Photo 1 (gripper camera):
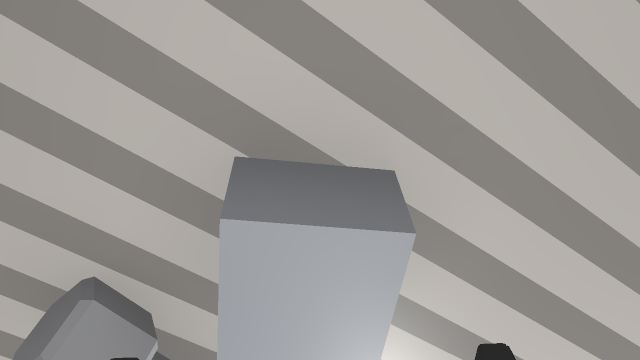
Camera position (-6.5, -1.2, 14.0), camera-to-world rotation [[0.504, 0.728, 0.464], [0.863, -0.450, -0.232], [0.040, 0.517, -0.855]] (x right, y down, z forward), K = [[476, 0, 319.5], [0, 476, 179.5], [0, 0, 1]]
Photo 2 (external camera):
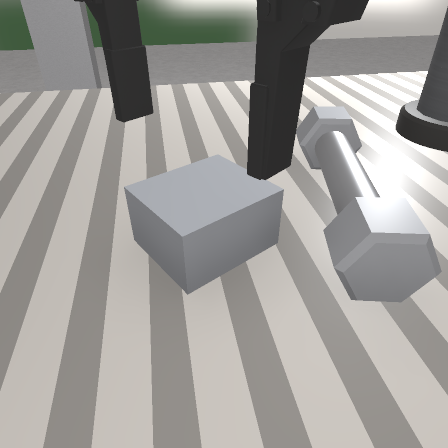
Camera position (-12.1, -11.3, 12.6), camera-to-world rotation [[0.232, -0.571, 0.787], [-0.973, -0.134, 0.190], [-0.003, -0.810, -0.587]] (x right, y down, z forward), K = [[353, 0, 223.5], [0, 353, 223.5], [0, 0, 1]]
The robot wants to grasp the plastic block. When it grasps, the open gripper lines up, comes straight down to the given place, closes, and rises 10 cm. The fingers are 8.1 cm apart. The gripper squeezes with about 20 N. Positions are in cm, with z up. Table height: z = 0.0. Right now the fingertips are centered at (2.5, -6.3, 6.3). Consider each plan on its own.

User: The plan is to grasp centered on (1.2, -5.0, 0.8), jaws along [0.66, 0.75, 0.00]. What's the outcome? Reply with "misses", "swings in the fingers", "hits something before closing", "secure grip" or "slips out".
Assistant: secure grip

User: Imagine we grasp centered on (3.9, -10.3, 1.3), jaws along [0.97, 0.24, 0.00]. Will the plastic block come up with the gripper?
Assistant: No

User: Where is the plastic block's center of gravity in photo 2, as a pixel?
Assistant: (204, 216)
